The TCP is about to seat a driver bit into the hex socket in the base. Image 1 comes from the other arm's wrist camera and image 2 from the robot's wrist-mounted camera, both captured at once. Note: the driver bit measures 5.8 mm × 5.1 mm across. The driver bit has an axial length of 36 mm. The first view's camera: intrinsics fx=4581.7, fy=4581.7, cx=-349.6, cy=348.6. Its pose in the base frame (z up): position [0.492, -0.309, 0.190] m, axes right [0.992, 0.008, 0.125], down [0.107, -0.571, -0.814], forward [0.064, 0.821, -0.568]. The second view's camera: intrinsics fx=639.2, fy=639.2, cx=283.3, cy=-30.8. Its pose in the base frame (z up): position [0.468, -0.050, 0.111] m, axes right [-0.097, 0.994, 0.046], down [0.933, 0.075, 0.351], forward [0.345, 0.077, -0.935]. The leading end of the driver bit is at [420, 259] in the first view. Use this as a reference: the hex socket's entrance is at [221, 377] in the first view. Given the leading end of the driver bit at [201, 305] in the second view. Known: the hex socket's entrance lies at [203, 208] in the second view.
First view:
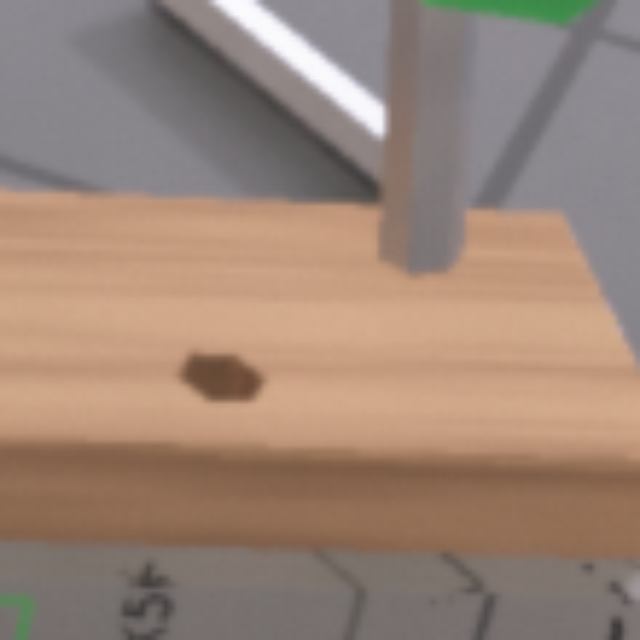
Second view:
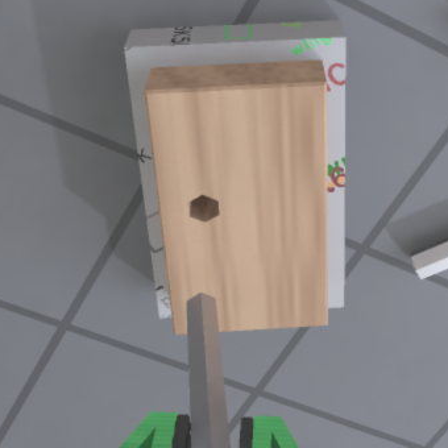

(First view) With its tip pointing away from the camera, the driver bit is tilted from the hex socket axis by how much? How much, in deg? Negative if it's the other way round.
-4.2
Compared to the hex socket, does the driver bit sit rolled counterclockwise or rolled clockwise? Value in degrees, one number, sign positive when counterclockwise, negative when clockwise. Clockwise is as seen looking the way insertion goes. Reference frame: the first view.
-3.3
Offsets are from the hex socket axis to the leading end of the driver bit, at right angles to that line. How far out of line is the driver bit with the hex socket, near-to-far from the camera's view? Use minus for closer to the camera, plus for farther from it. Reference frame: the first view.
+3.7 mm
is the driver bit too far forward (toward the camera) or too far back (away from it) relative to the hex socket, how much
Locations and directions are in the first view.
too far back, 3.7 mm
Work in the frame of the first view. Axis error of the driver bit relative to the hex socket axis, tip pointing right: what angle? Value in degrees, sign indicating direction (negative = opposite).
10.3
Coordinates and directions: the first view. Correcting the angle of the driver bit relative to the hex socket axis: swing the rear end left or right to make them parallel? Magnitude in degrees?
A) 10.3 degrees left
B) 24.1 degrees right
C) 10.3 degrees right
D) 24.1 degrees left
C
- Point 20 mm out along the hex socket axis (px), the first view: [280, 131]
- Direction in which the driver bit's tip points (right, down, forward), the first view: [0.03, 0.88, 0.47]
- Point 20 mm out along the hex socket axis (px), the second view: [194, 299]
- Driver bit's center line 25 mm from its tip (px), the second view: [209, 435]
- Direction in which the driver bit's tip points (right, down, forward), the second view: [-0.17, -0.21, 0.96]
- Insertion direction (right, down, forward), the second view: [-0.05, -0.35, 0.94]
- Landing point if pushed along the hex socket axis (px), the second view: [205, 258]
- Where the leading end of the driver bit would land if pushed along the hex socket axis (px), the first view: [386, 387]
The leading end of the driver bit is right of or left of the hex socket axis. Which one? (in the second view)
Right
